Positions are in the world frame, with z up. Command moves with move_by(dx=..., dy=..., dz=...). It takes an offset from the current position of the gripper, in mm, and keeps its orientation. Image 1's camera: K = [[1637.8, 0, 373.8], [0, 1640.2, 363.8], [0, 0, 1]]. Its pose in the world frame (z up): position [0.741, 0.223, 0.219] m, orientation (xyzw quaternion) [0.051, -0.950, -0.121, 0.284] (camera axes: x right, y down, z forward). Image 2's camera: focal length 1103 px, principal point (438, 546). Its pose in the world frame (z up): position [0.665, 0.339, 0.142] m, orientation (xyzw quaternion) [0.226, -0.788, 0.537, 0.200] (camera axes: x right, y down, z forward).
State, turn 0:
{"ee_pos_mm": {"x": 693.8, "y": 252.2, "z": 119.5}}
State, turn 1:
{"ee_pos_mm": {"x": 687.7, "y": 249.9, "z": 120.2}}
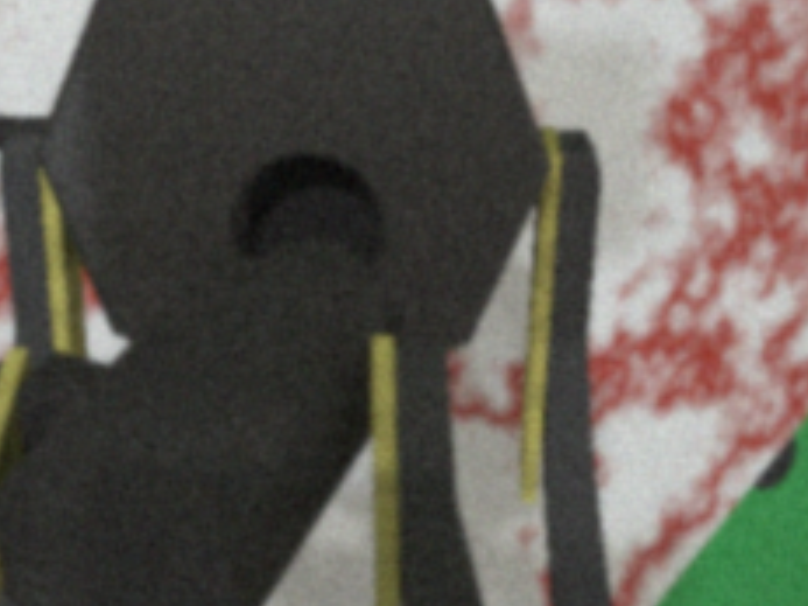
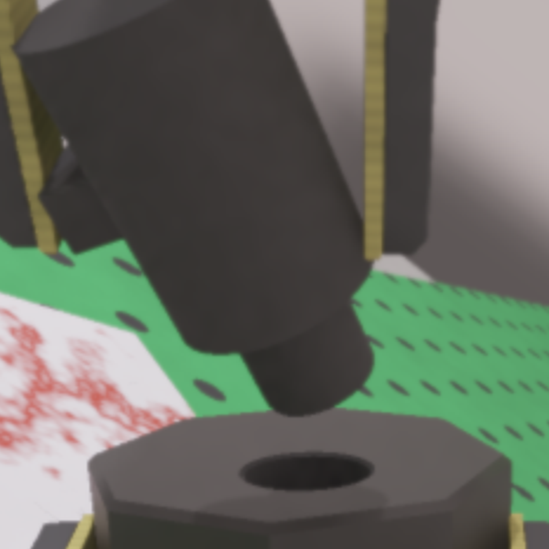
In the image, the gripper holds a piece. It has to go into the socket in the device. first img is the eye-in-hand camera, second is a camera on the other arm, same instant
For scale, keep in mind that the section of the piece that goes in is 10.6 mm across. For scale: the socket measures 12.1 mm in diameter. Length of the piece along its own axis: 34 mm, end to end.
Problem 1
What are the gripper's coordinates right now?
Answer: {"x": 687.7, "y": 249.9, "z": 120.2}
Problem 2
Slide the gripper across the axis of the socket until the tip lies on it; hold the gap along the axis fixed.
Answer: move_by(dx=2.2, dy=-3.3, dz=-1.3)
